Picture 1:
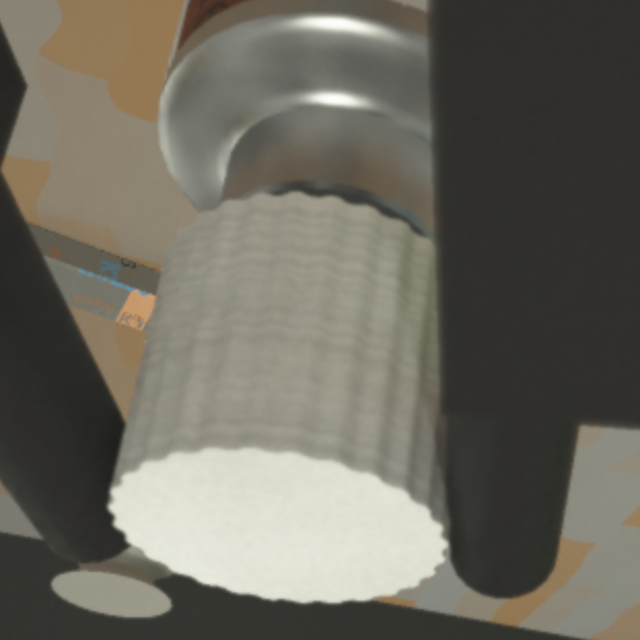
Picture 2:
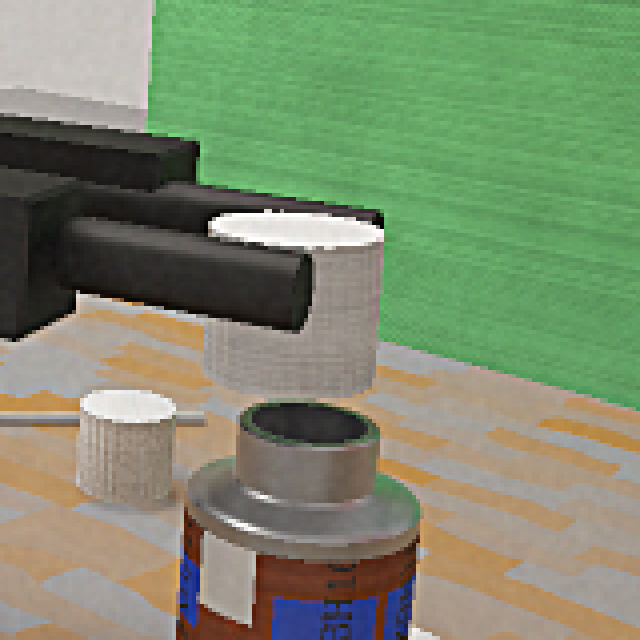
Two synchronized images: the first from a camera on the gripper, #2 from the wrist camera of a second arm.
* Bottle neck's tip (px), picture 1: (330, 266)
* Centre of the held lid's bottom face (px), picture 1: (316, 298)
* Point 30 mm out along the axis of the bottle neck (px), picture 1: (288, 525)
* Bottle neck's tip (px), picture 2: (309, 422)
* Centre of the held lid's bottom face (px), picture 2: (287, 375)
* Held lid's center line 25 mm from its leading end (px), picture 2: (296, 233)
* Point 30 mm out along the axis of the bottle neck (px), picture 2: (324, 253)
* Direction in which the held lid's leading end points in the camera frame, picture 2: [-0.03, 0.98, 0.20]
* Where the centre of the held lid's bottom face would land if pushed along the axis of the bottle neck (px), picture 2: (284, 416)
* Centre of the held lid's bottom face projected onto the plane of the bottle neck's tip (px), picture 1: (327, 237)
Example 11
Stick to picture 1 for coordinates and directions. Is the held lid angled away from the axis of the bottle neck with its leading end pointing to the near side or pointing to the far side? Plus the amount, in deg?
Far side, 2°
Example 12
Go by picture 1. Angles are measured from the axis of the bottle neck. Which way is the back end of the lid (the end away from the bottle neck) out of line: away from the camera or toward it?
Toward it
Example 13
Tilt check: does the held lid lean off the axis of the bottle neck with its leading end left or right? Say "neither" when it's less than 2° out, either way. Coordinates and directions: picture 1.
neither
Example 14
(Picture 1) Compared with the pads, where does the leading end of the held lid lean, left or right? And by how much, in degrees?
Left, 1°
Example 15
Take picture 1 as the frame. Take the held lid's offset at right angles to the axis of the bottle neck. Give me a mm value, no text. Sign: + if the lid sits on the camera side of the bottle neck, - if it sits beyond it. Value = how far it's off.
4.6
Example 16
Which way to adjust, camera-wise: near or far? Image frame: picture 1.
Far.
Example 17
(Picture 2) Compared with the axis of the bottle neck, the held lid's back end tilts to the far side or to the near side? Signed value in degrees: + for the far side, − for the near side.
1
